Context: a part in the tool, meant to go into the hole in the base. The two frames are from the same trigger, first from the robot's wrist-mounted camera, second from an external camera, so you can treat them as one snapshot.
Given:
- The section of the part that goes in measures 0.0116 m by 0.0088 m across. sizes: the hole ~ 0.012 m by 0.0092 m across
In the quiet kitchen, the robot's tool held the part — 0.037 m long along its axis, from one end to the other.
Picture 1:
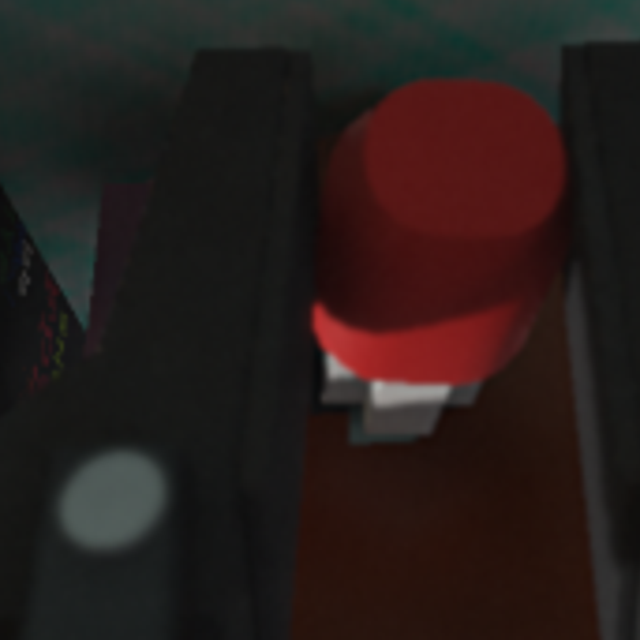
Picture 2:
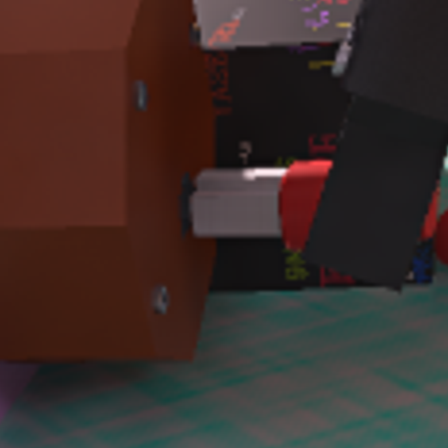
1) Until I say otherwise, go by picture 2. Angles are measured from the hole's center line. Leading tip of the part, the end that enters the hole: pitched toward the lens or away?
Away
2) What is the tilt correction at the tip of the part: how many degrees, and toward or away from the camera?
5° toward the camera
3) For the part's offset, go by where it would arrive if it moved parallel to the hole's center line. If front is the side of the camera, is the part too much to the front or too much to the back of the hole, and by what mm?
Too much to the front, 1.2 mm.
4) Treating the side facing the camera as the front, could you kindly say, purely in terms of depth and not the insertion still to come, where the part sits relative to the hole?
In front of it
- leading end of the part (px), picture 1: [397, 359]
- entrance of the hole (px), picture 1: [382, 365]
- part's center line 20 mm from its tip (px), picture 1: [428, 264]
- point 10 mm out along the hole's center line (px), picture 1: [383, 321]
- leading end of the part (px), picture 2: [201, 206]
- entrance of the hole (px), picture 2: [187, 207]
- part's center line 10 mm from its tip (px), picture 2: [260, 206]
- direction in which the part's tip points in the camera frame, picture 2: [-0.95, 0.04, 0.30]
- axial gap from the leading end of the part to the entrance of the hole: 2.5 mm
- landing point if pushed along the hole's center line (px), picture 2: [186, 207]
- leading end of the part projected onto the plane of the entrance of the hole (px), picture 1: [396, 370]
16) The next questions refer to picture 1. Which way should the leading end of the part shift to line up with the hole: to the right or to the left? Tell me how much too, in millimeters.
1.1 mm left
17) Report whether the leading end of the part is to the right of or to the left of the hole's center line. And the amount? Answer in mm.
1.1 mm right
